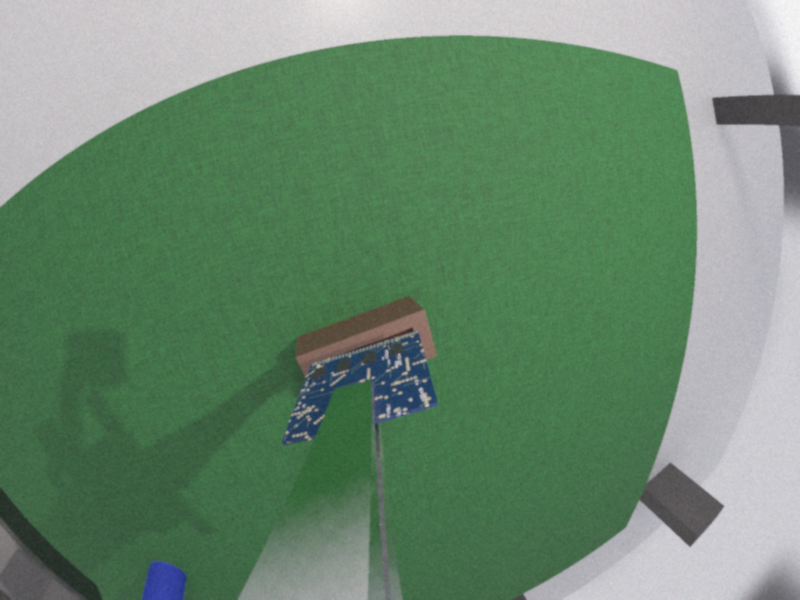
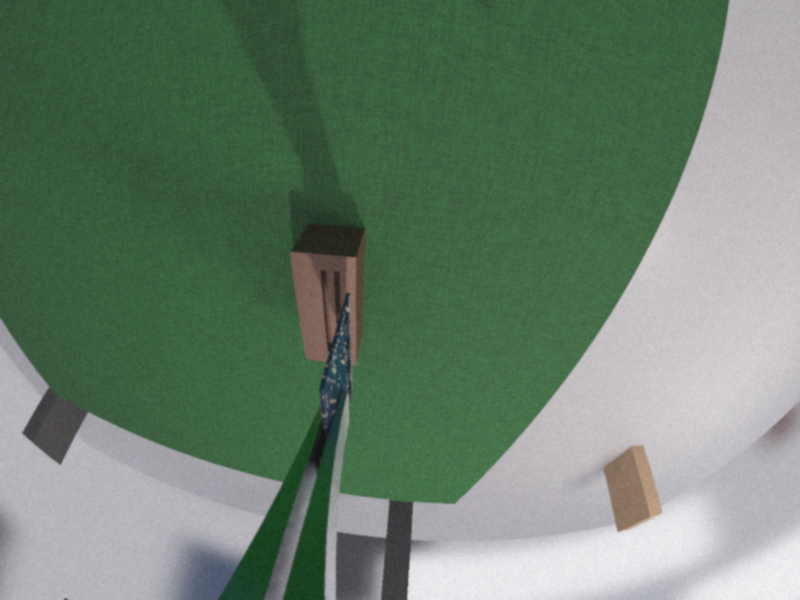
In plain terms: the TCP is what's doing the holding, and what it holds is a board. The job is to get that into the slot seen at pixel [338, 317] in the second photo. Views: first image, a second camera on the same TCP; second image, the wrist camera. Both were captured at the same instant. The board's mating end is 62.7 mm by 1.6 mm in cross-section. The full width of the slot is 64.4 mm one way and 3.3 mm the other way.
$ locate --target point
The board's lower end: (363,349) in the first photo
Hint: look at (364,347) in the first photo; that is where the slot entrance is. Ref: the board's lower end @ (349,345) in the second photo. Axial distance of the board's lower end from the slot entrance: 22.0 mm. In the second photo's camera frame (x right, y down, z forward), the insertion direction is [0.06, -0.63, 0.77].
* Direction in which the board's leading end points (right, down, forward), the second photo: [0.00, -0.47, 0.88]
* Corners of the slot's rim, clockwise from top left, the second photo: (333,271), (339,271), (343,353), (338,353)
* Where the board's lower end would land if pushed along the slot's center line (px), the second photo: (356,317)
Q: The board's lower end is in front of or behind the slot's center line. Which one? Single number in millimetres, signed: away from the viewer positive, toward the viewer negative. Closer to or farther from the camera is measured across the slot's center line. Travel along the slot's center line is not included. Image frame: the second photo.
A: -3
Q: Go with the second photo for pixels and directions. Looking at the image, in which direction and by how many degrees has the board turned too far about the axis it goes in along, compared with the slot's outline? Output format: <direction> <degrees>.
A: counterclockwise 2
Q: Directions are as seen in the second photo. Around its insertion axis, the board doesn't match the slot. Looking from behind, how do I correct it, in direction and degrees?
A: Clockwise by 2°
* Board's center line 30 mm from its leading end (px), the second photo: (341,384)
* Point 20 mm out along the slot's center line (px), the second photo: (331,342)
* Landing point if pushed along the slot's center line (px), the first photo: (357,334)
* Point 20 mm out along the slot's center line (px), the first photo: (370,362)
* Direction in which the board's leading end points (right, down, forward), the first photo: [-0.05, -0.30, 0.95]
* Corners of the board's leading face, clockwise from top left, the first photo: (312,363), (416,330), (417,333), (313,365)
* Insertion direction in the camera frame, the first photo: [-0.26, -0.28, 0.93]
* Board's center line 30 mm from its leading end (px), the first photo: (360,377)
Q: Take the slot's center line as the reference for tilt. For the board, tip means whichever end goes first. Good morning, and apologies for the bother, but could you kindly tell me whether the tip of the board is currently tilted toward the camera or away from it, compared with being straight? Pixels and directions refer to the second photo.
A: Away
